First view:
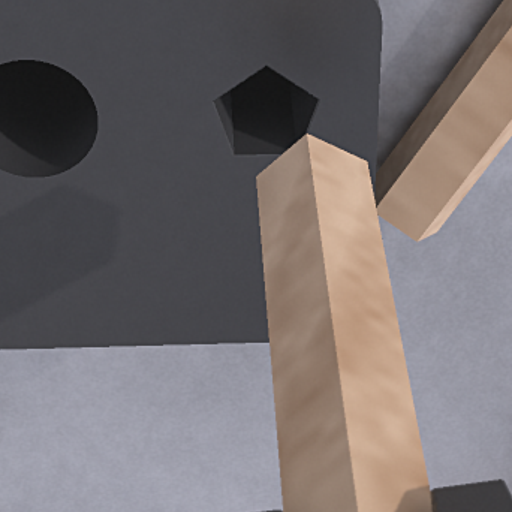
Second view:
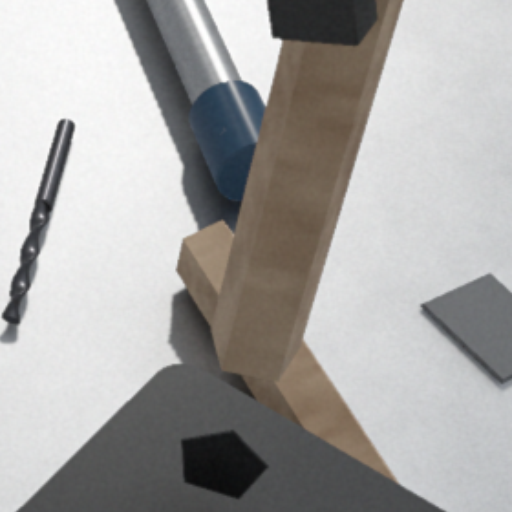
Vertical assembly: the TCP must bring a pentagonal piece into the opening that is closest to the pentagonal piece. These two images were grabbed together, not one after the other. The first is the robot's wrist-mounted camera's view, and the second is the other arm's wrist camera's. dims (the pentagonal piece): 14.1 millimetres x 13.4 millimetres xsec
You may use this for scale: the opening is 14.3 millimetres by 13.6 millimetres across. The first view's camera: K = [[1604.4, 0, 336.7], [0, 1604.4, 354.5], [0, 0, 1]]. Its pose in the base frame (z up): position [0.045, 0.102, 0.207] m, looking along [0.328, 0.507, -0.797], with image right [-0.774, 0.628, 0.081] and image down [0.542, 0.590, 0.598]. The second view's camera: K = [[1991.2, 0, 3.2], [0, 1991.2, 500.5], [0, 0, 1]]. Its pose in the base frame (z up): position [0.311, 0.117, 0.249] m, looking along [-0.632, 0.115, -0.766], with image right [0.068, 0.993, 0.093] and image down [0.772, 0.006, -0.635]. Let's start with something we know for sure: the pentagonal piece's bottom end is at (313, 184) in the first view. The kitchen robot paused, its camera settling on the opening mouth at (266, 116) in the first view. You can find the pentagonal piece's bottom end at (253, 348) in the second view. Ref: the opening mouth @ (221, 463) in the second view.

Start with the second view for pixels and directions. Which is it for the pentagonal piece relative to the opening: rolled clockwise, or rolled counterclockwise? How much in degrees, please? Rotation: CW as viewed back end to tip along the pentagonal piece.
Counterclockwise, 8°

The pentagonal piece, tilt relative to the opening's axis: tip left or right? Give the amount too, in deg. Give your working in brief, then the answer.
Tip at (253, 348)
50 mm back along its center line: (324, 90)
If it were straight, that would be at (324, 90)
The difference has a component of 0.0 px left
At about 7.48 px/mm, that's 0.0 / 7.48 = 0.0 mm
Its back end leans asin(0.0 / 50) = 0° that way
Final answer: 0°

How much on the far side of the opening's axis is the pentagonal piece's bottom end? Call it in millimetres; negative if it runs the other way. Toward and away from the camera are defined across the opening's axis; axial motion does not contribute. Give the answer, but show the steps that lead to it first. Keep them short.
The second view: tip at (253, 348), opening at (221, 463)
The first view: tip at (313, 184), opening at (266, 116)
Let g be the gap along the axis, d the offset away from the second view's camera, and s the offset to the right in the second view
s ≈ 0.2 mm
In the second view it looks 18.3 mm out along the axis: 0.67 g + 0.74 d = 18.3
In the first view it looks 5.2 mm across the axis (right is positive): 0.96 d + 0.28 s = 5.2
Solving: g = 21.4 mm, d = 5.4 mm
Final answer: 5.4
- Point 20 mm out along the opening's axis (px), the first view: (273, 191)
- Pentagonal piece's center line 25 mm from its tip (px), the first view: (329, 297)
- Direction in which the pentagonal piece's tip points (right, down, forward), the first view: [-0.08, -0.60, 0.80]
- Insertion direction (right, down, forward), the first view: [-0.08, -0.60, 0.80]
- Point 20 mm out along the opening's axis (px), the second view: (244, 377)
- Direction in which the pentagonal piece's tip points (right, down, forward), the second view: [-0.09, 0.64, 0.77]
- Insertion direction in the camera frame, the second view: [-0.09, 0.64, 0.77]
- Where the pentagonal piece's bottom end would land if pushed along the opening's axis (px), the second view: (228, 440)
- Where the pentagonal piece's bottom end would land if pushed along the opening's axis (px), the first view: (302, 104)

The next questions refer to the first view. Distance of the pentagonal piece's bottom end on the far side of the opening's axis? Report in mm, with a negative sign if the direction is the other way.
-1.2

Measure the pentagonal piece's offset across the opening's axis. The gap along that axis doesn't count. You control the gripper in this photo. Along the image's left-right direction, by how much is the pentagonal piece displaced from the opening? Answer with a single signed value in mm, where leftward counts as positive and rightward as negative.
-5.2 mm

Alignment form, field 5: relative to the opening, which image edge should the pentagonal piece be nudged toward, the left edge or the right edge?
Left edge

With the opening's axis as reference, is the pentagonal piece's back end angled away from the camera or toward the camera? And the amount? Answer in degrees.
0°
